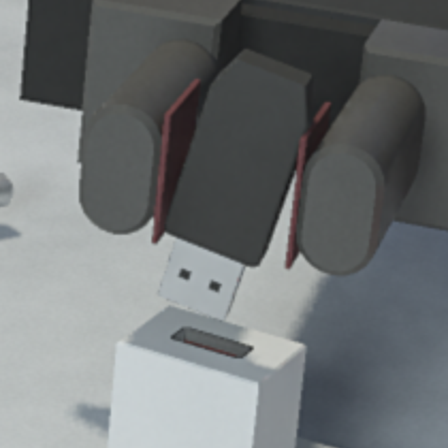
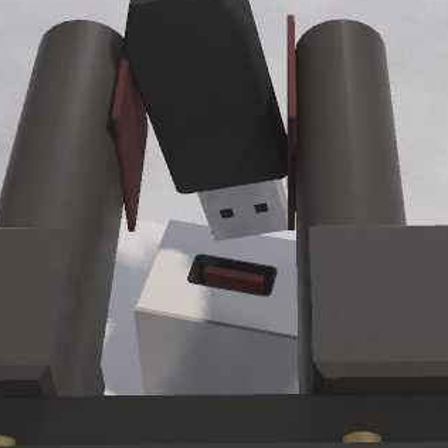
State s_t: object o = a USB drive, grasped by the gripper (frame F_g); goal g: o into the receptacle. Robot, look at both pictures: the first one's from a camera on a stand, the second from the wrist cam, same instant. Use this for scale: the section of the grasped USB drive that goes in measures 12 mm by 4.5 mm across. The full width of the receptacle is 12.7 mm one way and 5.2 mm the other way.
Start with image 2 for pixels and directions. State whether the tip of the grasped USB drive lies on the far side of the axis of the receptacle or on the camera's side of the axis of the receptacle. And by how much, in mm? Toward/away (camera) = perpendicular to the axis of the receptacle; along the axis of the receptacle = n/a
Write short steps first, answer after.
Image 2: tip at [252, 225], receptacle at [232, 274]
Image 1: tip at [193, 303], receptacle at [212, 342]
Let g be the gap along the axis, d the offset away from image 2's camera, and s the offset to the right in image 2
s ≈ 3.3 mm
In image 2 it looks 7.2 mm out along the axis: 0.63 g + 0.78 d - 0.01 s = 7.2
In image 1 it looks 6.1 mm out along the axis: 0.91 g - 0.42 d + 0.07 s = 6.1
Solving: g = 7.8 mm, d = 3.0 mm
Final answer: Far side, 3.0 mm

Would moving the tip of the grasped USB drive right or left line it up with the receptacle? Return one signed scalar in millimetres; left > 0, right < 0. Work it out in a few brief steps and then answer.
Tip at [252, 225], receptacle at [232, 274]
Gap along the axis ≈ 7.9 mm
Pushed straight in, it lands at [253, 259]
Its miss has a component of 21.2 px right
Scale that way ≈ 6.34 px/mm
Offset = 21.2 / 6.34 = 3.3 mm
Final answer: +3.3

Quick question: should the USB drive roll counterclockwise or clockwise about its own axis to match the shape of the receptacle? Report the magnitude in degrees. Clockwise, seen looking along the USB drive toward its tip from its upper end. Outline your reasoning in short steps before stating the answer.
Across its tip, its midline runs from [215, 231] to [291, 219]
Matched to the receptacle, that would run from [216, 225] to [290, 226]
So it's rolled about 13° counterclockwise
Final answer: Clockwise, 13 degrees

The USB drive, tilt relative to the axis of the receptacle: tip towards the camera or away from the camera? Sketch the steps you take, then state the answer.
If it were straight, the USB drive would be seen about 42° from end-on
It's seen about 46° from end-on
Its upper end leans 46 - 42 = 4° away from the camera, so its tip points towards the camera
Final answer: Towards

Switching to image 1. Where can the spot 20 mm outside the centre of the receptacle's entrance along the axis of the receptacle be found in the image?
[223, 233]

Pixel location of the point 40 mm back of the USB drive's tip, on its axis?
[265, 94]

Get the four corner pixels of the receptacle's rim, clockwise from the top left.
[171, 338], [185, 327], [253, 347], [239, 358]

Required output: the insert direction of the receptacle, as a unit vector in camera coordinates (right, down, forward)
[-0.08, 0.93, 0.36]

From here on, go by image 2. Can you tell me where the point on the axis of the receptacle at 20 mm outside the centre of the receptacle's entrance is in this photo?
[229, 185]

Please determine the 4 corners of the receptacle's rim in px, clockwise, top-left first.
[197, 255], [275, 268], [268, 295], [188, 281]

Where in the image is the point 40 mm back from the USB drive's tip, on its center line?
[184, 17]

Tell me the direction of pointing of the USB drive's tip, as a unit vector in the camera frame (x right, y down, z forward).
[0.20, 0.79, 0.58]

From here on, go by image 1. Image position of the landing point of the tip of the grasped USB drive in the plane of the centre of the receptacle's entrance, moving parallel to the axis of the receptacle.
[189, 346]
